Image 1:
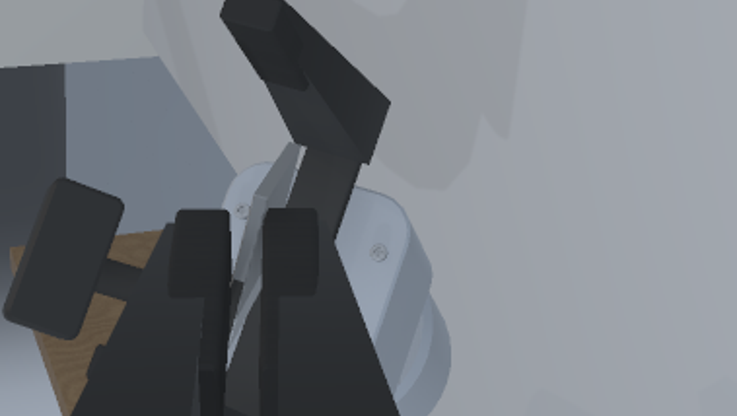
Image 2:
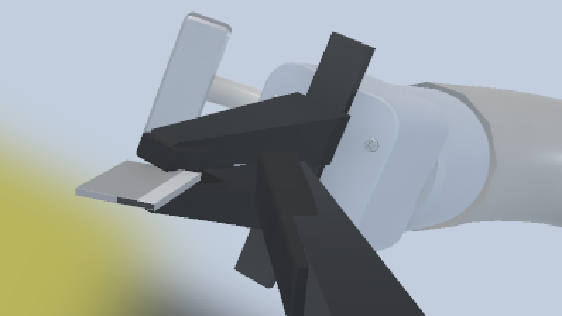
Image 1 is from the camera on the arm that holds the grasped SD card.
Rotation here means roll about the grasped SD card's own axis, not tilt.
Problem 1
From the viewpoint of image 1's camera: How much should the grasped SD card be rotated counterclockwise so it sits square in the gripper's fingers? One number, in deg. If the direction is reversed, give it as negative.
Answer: 15
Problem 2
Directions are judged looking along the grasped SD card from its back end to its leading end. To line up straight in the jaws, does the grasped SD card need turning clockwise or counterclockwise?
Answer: counterclockwise
